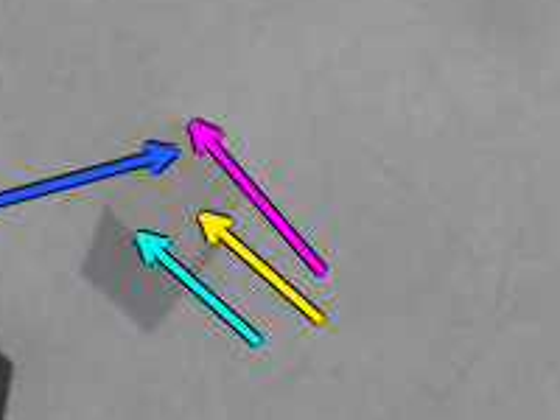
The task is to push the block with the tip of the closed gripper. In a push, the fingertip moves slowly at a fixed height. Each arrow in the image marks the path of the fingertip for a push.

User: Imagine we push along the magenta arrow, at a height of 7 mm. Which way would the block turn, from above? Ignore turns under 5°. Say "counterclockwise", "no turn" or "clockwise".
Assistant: counterclockwise
